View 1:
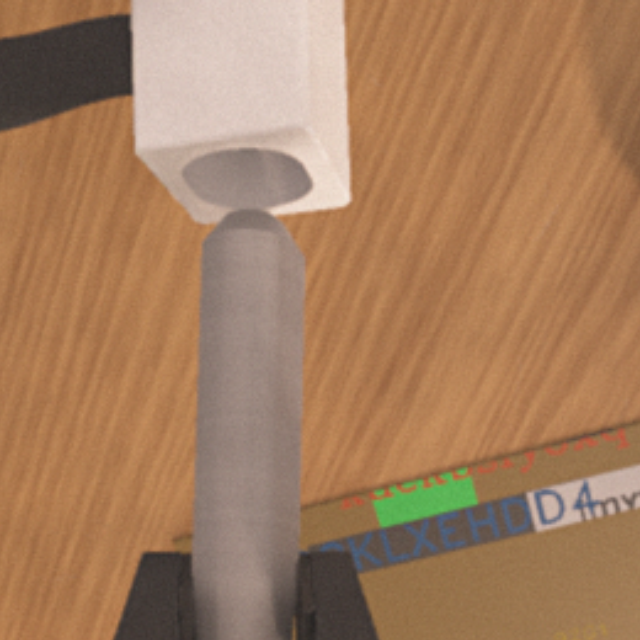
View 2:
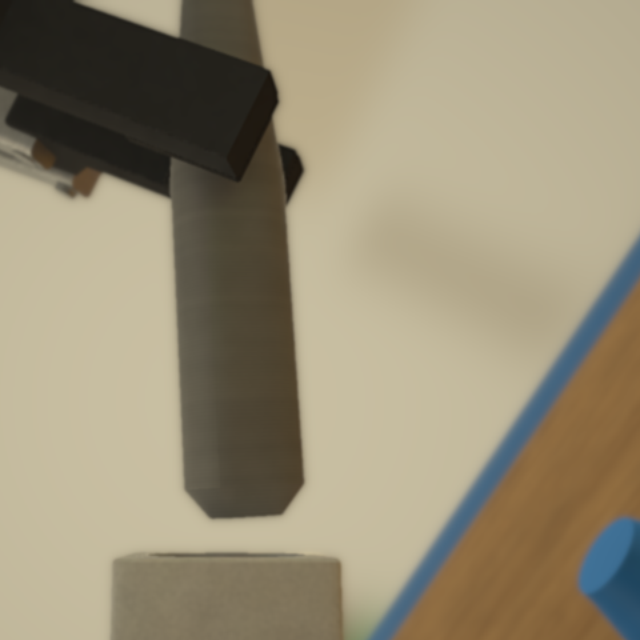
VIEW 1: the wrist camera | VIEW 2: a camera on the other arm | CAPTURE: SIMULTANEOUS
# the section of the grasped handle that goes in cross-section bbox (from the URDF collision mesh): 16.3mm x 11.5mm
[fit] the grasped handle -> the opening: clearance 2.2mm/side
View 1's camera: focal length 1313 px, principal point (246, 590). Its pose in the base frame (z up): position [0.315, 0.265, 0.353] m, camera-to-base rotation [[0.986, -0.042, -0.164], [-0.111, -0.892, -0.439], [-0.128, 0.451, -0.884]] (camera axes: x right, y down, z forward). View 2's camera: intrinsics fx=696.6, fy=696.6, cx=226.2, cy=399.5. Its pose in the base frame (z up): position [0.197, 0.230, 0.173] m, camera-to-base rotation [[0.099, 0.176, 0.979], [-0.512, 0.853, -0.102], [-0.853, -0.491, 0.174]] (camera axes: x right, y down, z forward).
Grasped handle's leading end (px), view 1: (254, 223)
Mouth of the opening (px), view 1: (248, 180)
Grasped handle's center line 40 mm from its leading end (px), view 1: (247, 525)
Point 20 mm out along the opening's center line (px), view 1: (253, 332)
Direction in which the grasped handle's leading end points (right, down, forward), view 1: [0.03, -0.99, 0.12]
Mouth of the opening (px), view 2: (226, 554)
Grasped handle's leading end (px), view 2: (246, 517)
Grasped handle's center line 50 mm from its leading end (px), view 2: (226, 160)
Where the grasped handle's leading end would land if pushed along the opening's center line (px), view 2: (246, 554)
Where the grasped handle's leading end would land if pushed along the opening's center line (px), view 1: (253, 187)
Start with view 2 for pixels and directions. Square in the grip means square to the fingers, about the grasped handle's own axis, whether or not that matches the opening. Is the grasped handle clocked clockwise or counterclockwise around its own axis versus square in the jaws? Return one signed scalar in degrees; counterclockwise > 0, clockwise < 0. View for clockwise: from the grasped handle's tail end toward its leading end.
25.6
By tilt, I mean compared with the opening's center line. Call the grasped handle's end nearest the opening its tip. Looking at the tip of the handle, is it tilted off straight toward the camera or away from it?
Away
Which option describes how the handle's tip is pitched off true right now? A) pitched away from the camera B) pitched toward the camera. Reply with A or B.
A
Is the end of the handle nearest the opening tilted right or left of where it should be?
right
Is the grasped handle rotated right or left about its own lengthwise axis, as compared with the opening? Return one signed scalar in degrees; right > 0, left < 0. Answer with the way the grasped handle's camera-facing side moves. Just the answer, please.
10.4
